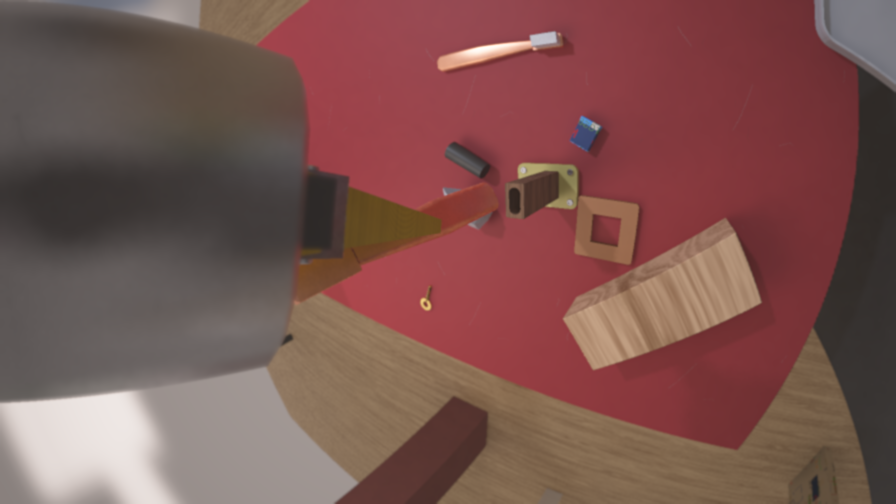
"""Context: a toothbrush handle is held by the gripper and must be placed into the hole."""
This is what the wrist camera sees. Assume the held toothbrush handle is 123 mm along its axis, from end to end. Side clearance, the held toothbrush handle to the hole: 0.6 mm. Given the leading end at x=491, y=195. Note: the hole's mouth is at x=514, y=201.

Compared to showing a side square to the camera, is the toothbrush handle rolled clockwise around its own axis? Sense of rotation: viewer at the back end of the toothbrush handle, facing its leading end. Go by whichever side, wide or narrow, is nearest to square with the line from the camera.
no
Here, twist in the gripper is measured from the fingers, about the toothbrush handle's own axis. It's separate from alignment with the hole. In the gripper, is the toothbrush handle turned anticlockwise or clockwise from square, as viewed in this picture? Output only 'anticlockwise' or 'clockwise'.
anticlockwise
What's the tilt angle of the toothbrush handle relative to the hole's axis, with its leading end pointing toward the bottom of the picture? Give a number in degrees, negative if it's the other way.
-1
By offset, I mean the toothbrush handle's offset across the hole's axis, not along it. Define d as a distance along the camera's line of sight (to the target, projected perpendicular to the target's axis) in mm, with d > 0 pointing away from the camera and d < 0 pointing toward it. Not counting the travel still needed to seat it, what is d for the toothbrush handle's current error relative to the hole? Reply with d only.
-3
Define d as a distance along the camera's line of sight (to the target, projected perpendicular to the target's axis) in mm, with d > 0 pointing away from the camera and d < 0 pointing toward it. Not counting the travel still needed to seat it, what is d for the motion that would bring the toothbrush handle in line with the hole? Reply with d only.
3
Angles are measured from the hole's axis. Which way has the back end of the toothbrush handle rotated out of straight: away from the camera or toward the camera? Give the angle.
Toward the camera, 2°
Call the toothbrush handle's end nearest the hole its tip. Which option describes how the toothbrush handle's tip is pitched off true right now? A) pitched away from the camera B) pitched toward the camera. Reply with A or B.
A
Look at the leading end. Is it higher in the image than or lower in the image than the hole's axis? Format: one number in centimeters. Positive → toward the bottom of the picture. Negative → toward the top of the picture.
-0.8
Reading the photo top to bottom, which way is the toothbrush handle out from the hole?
Toward the top
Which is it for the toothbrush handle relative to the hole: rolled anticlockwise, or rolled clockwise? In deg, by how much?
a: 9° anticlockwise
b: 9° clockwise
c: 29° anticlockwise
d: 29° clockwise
c
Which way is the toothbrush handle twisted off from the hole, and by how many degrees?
Counterclockwise, 29°
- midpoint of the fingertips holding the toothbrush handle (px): x=422, y=225
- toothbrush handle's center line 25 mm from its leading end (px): x=468, y=204
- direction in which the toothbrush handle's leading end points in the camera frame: [0.57, -0.34, 0.75]
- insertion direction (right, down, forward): [0.60, -0.32, 0.73]
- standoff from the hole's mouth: 2.8 cm
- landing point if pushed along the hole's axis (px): x=513, y=186
